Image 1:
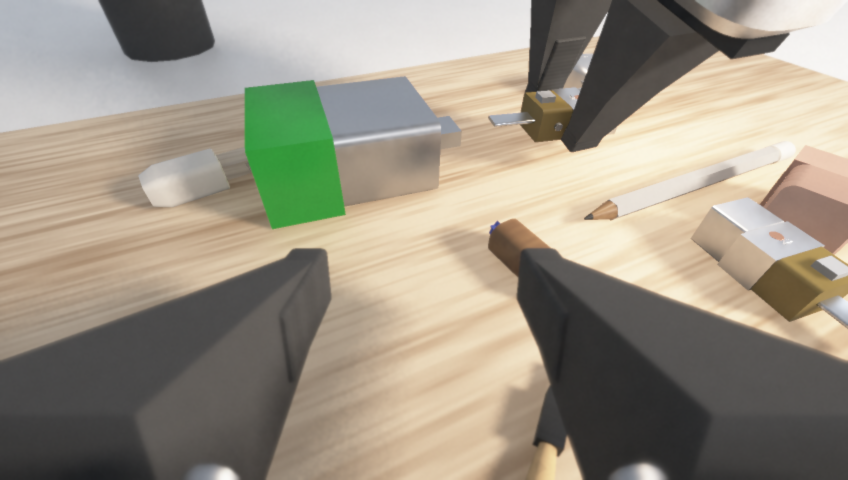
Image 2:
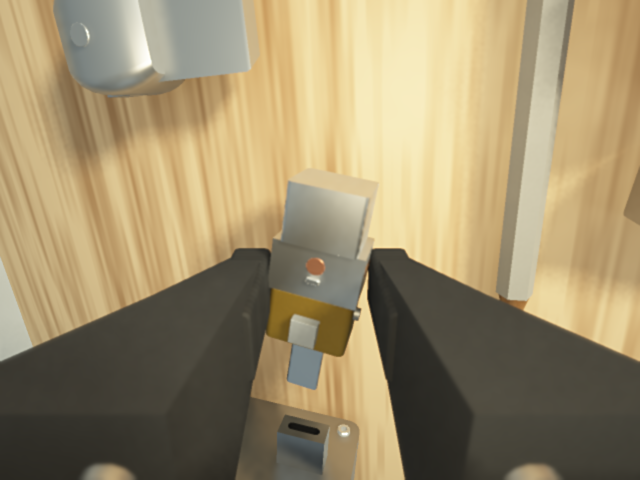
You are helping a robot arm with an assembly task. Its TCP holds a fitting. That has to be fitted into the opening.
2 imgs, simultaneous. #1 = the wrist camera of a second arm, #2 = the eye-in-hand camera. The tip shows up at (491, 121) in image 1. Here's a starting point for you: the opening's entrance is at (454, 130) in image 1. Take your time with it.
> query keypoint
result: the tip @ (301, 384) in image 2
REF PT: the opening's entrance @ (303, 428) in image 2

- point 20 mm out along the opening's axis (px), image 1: (495, 124)
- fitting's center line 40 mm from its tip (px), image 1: (570, 113)
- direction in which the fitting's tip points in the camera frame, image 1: [-0.97, 0.14, -0.17]
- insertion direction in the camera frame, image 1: [-0.95, 0.21, -0.24]
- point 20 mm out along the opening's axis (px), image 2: (306, 376)
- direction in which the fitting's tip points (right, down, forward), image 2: [-0.15, 0.91, 0.38]
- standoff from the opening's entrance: 18.3 mm
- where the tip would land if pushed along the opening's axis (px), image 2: (299, 431)
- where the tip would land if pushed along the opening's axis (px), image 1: (454, 126)

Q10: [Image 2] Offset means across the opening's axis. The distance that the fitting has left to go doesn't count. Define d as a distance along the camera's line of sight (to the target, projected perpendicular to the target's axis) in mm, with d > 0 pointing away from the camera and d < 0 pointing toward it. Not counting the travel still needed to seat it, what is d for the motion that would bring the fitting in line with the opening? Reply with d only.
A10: 1.2

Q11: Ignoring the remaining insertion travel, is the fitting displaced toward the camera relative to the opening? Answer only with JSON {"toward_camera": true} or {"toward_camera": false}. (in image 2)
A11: {"toward_camera": true}

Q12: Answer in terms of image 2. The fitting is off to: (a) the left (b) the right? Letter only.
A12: a

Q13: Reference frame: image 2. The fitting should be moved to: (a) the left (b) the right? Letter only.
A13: b

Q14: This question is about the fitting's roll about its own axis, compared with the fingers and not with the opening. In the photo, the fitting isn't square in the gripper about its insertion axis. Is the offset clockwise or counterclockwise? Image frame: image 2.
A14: Clockwise

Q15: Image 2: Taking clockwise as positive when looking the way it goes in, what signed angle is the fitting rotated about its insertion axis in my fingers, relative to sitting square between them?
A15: 15°

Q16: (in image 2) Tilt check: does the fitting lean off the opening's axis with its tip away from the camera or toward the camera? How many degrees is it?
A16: away, 1°
